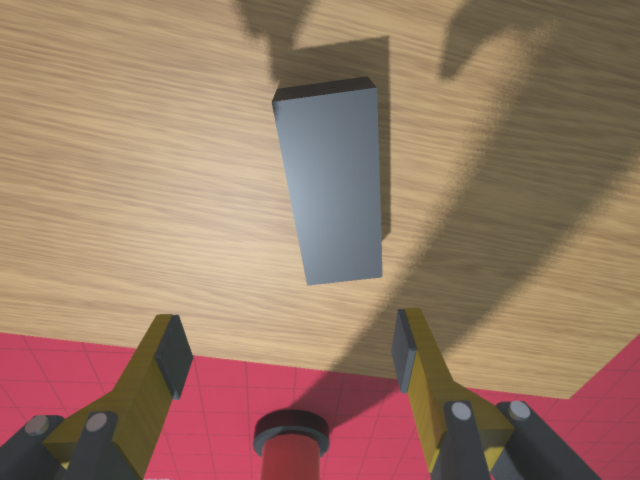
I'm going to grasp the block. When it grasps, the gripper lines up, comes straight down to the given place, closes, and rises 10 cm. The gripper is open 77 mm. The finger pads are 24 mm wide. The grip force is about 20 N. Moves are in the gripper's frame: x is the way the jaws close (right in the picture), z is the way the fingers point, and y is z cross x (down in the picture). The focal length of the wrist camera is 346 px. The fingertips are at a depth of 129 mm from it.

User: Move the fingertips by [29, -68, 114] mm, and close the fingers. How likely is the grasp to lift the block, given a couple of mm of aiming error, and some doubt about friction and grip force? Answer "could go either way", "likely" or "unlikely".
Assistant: could go either way

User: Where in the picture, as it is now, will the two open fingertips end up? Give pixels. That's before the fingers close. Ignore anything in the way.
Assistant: [275, 80] and [418, 77]

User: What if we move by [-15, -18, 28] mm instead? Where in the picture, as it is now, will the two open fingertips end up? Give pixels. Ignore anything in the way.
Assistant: [161, 254] and [349, 250]

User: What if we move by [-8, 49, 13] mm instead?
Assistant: [201, 384] and [361, 380]
